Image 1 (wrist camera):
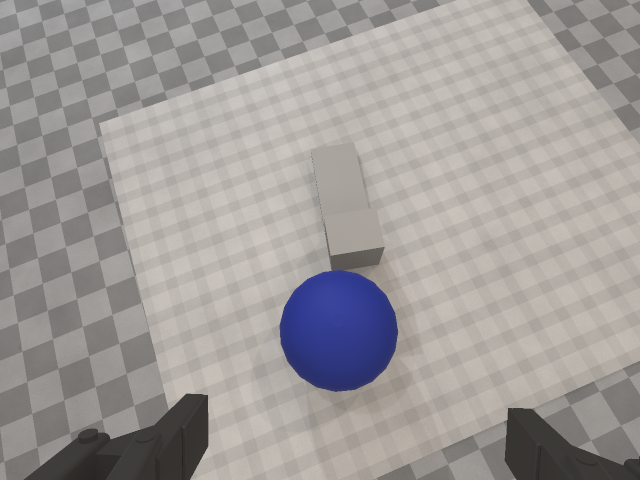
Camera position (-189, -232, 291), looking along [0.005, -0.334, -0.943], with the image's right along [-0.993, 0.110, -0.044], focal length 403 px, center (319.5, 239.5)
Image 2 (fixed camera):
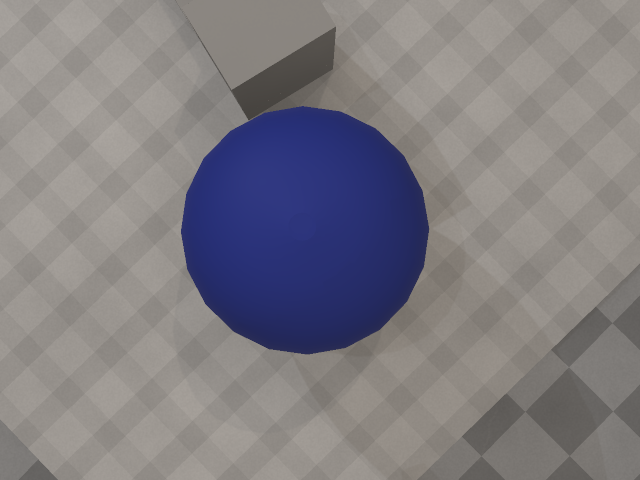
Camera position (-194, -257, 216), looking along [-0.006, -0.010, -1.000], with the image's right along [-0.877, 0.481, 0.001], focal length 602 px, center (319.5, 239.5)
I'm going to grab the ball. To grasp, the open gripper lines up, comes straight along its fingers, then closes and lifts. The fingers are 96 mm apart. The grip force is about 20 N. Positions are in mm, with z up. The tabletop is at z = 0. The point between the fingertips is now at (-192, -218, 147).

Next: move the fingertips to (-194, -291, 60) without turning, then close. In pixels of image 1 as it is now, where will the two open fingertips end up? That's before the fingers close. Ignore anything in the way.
(252, 272) and (416, 277)

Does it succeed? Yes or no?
No
